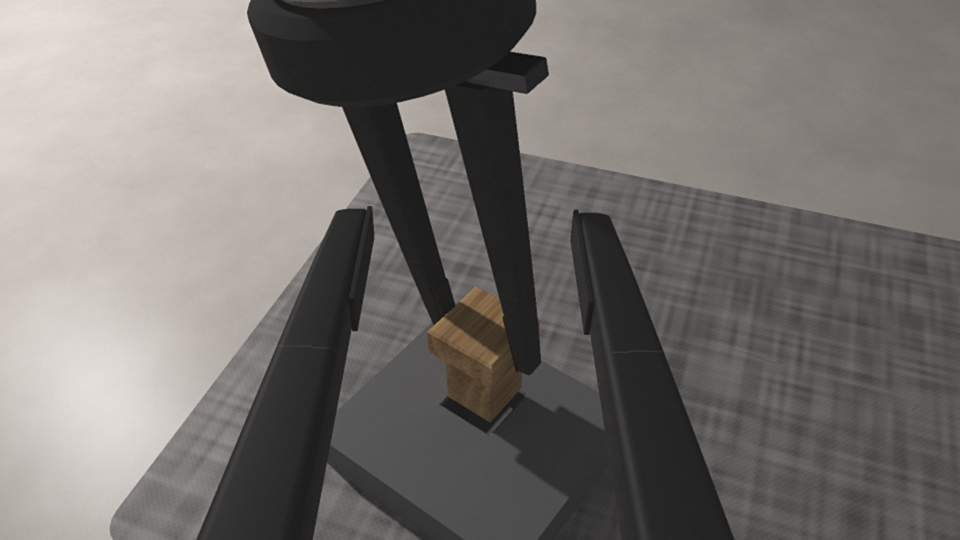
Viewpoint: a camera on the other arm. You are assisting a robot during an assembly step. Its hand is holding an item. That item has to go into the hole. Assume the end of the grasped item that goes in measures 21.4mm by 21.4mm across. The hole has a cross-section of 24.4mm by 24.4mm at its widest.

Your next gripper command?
It's lined up and straight, so guide it straight in.
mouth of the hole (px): (483, 399)
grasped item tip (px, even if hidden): (484, 393)
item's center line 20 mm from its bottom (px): (484, 362)
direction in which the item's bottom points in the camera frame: [0.01, 0.72, 0.69]
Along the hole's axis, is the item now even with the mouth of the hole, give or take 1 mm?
no
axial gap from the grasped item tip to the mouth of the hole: 2.6 mm
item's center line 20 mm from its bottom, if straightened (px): (484, 362)
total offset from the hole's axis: 1.0 mm
